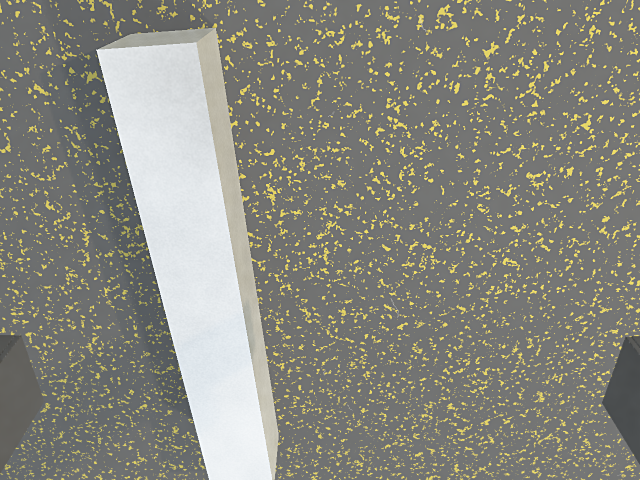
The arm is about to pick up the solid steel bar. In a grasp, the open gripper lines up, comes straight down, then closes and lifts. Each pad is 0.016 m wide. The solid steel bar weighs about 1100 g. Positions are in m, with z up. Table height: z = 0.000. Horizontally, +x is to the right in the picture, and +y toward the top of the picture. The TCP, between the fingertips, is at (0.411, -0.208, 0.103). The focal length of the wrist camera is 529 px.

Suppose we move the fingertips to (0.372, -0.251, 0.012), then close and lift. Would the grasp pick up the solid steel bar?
Yes
